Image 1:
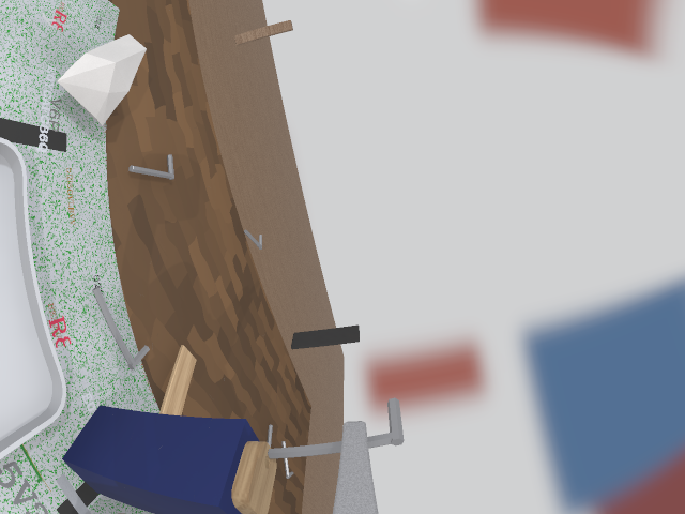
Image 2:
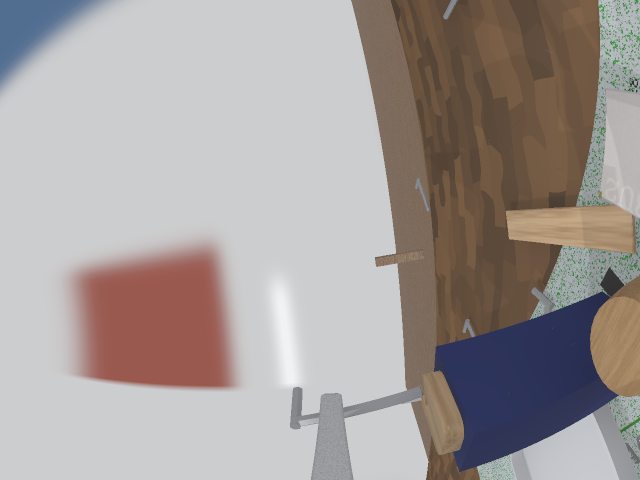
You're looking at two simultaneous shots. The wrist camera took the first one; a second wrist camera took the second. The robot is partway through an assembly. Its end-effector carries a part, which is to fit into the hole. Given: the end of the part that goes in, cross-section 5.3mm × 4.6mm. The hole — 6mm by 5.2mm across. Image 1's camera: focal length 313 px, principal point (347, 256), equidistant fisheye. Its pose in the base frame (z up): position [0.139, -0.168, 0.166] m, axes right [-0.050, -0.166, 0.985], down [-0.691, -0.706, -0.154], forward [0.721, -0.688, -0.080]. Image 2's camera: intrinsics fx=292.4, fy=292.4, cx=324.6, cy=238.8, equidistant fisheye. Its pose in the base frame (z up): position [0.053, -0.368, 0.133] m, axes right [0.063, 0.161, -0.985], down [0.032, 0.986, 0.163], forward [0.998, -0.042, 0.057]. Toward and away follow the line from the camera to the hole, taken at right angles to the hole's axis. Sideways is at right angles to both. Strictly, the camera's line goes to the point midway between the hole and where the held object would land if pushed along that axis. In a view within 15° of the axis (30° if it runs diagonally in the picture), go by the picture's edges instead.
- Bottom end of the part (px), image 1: (270, 453)
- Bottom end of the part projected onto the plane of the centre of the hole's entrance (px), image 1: (269, 453)
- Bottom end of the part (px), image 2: (421, 391)
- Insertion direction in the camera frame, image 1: [-0.98, 0.15, 0.08]
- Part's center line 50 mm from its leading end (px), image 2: (309, 419)
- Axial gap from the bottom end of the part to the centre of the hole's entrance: 0 mm
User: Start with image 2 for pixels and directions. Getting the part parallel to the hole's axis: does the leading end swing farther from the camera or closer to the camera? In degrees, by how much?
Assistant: Farther, 7 deg
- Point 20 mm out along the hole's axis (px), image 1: (311, 462)
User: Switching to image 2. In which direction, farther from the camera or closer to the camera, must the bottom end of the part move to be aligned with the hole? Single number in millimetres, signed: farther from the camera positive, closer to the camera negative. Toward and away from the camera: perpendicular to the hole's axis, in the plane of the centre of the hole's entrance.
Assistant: -3
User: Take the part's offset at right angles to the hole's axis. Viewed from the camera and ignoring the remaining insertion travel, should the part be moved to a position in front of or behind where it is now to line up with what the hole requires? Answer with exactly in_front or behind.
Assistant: in_front
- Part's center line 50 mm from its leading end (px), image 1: (381, 440)
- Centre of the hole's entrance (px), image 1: (267, 462)
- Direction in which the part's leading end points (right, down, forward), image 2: [0.95, -0.31, -0.09]
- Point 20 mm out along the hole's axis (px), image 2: (377, 408)
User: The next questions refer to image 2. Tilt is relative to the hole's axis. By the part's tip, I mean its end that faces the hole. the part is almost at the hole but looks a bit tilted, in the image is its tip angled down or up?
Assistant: its tip is angled up.
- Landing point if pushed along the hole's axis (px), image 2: (422, 391)
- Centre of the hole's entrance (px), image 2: (425, 398)
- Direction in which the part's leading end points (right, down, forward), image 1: [-0.95, 0.29, 0.15]
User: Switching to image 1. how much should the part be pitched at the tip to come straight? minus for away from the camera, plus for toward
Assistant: +8°
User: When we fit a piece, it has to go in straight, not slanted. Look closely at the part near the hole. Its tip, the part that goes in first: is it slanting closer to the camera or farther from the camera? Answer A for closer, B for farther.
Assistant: B
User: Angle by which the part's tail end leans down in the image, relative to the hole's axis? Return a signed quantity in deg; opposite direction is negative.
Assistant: -4
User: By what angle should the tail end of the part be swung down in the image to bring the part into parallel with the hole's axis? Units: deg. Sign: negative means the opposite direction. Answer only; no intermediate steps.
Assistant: 4
